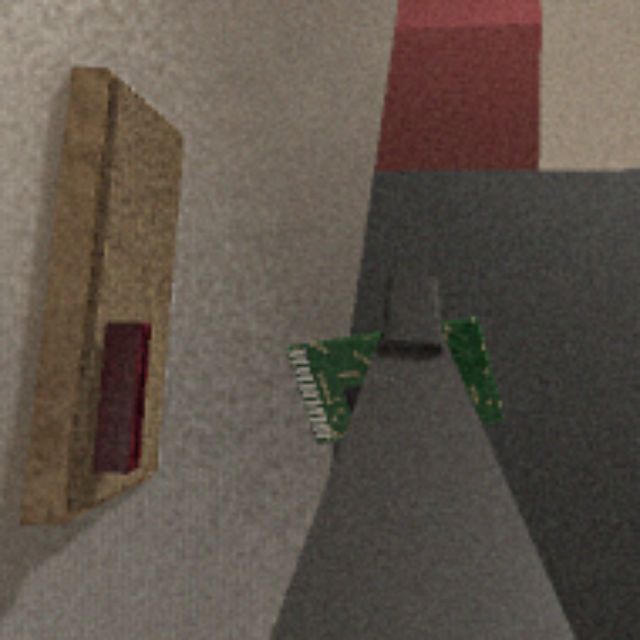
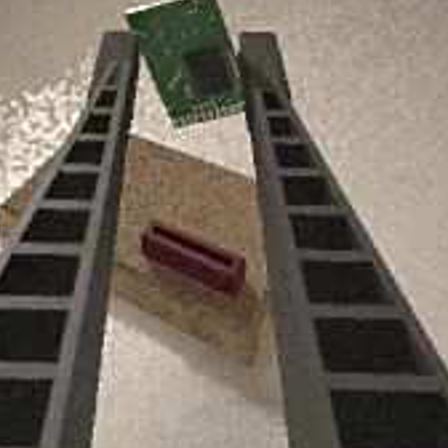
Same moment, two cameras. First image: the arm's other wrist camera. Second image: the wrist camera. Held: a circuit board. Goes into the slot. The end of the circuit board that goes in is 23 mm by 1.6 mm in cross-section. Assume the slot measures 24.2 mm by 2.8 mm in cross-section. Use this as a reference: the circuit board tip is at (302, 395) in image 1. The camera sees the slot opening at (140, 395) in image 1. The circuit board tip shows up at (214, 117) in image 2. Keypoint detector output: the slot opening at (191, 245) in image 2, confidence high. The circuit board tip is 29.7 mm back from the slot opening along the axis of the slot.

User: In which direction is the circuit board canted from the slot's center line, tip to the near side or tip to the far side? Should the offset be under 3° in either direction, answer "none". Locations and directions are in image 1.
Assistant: Far side
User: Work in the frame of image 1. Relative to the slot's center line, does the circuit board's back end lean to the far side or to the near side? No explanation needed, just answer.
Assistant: Near side
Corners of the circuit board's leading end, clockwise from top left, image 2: (174, 125), (255, 106), (255, 110), (174, 129)
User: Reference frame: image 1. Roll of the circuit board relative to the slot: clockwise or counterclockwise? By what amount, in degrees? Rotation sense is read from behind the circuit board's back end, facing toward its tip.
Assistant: Counterclockwise, 28°
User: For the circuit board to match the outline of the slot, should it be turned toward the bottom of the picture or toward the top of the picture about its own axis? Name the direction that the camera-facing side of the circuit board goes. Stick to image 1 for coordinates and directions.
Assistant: Up
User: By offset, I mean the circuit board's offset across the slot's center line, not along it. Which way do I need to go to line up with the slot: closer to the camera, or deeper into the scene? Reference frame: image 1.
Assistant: Closer to the camera.
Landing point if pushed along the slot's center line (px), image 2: (217, 204)
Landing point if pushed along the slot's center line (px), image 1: (165, 390)
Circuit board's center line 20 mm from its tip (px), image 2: (192, 63)
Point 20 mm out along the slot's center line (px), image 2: (188, 184)
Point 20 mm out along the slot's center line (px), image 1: (241, 399)
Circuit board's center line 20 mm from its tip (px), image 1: (391, 383)
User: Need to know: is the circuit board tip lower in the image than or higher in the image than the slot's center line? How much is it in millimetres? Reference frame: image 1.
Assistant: Higher, 1.1 mm
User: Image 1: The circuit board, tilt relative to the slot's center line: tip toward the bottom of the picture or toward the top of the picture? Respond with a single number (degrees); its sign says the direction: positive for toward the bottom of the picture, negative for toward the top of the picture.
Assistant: 9
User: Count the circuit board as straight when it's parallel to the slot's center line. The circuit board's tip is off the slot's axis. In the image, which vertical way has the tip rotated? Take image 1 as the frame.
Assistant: Down
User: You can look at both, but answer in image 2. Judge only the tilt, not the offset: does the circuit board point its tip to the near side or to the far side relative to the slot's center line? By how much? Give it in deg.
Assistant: Far side, 8°
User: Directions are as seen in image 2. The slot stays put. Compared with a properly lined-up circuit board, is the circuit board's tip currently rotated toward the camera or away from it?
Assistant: The tip is rotated 8° away from the camera.
